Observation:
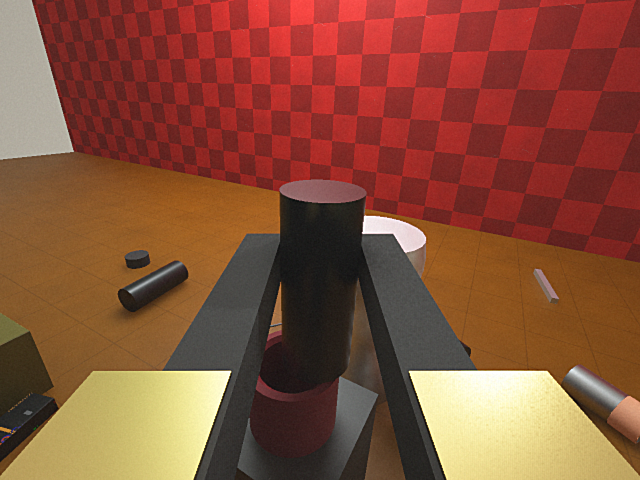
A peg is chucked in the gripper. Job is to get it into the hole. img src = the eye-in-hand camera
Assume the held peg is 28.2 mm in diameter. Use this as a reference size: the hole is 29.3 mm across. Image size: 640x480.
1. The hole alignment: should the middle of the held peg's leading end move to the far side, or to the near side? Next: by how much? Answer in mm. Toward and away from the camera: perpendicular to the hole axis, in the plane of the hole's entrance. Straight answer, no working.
0 mm
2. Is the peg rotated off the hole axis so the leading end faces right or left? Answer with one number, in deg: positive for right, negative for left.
0
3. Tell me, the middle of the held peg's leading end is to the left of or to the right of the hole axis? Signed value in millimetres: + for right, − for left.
9
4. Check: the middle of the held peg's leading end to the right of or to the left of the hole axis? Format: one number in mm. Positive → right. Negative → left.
9
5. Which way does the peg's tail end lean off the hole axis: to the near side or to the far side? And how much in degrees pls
0 degrees
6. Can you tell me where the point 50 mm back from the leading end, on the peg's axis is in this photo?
(320, 247)
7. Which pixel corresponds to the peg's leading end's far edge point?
(315, 332)
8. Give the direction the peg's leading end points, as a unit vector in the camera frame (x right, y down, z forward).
[-0.04, 0.91, 0.41]
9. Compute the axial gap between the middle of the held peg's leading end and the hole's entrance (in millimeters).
2 mm
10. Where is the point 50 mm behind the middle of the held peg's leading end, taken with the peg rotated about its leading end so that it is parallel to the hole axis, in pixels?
(320, 247)
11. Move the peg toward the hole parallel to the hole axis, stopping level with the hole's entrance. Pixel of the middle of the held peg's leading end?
(315, 360)
